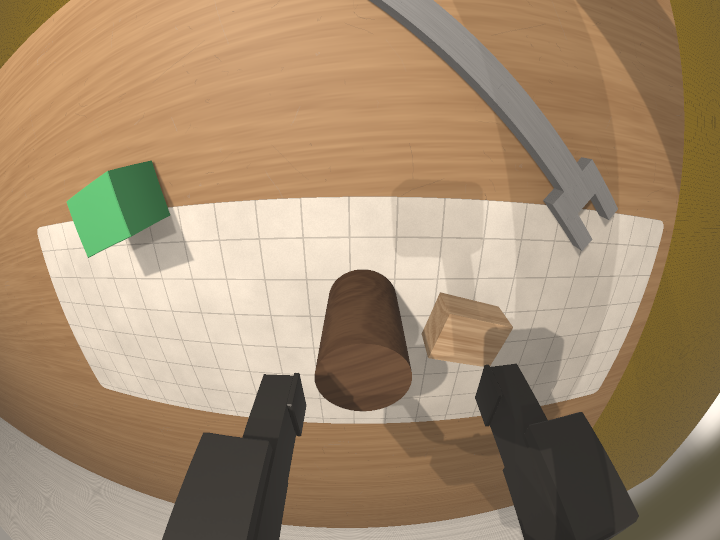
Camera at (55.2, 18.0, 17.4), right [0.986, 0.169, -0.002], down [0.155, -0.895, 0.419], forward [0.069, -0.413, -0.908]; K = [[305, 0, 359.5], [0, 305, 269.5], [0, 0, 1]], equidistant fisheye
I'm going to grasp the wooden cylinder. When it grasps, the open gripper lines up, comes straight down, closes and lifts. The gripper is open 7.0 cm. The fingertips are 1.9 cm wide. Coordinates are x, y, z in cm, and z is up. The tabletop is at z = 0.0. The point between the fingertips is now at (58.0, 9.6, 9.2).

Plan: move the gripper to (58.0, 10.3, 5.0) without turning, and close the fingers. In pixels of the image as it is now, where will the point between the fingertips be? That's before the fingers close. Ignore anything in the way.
(390, 314)

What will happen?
It slips out as the fingers close.

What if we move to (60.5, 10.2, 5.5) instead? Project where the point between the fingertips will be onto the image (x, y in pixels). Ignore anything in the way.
(439, 328)
